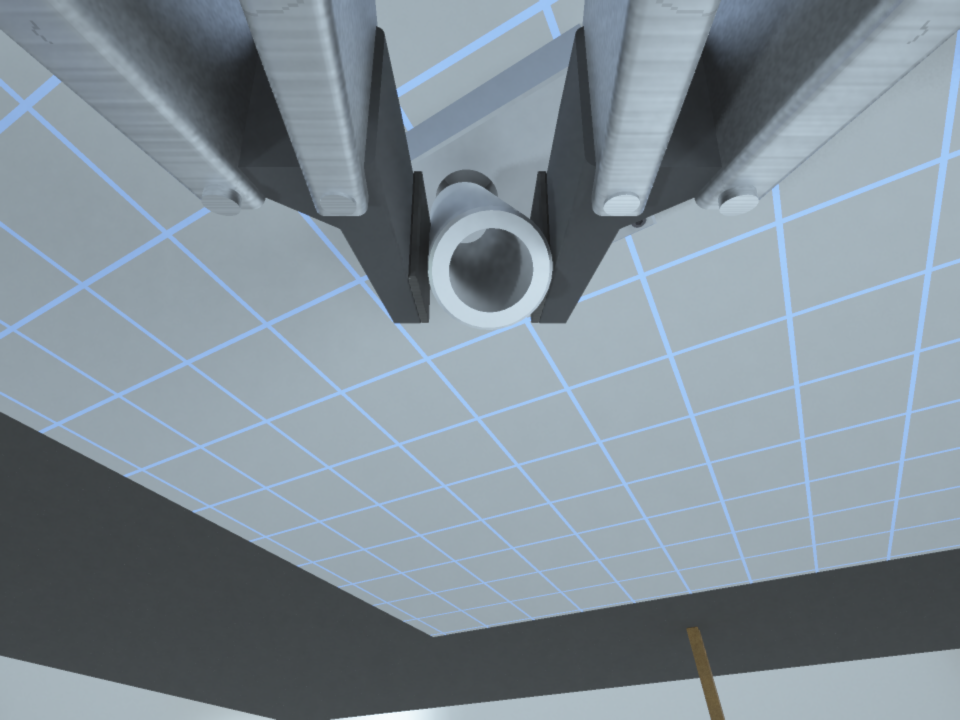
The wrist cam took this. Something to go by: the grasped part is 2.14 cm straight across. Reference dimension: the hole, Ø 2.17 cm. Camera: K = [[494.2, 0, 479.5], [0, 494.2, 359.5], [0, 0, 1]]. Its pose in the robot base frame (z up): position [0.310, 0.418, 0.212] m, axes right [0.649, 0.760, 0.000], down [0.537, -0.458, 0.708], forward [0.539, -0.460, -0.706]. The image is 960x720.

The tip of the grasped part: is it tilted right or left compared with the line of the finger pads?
Left
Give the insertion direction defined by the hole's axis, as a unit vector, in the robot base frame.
[0.00, 0.00, -1.00]
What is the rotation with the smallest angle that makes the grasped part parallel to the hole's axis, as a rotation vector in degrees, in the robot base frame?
[19, 14, 0]
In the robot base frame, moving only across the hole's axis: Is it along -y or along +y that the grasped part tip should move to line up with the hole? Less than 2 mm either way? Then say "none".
-y
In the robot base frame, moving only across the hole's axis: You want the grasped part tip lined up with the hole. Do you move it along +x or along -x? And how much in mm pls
4.1 mm +x
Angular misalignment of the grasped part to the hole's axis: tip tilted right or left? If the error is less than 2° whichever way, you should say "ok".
Left
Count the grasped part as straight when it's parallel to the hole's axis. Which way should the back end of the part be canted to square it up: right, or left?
It should be canted left.
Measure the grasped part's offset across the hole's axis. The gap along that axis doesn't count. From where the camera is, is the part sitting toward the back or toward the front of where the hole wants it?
front
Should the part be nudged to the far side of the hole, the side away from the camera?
Yes
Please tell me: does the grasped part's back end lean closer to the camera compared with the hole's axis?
Yes
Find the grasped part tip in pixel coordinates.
(465, 219)
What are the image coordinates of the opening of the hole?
(467, 200)
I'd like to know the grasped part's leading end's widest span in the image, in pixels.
72
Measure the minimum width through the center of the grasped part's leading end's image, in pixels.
69
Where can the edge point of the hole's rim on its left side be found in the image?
(435, 198)
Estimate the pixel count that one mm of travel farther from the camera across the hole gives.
2.7
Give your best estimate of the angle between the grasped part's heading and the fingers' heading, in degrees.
40.9
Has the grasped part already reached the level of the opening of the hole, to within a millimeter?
No
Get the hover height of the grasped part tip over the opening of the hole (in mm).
22.5
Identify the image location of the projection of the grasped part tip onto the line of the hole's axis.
(465, 234)
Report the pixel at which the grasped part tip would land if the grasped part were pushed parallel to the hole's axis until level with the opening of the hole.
(466, 185)
